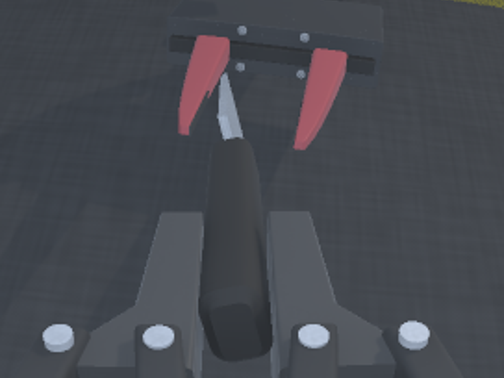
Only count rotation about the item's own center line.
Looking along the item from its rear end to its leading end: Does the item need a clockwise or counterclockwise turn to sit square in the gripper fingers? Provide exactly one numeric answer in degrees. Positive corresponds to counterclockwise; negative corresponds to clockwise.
-13
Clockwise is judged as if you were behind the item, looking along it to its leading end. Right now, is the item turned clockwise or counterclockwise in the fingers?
Counterclockwise
